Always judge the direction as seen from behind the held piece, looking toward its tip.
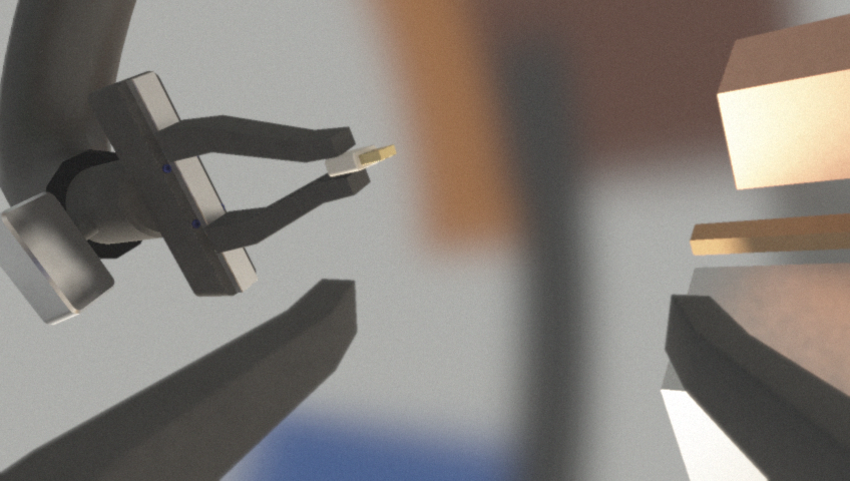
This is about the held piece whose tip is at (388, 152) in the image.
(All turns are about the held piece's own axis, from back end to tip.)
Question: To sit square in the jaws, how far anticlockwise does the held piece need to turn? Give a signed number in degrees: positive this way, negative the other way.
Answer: -9
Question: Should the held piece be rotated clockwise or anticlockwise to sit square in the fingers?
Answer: clockwise
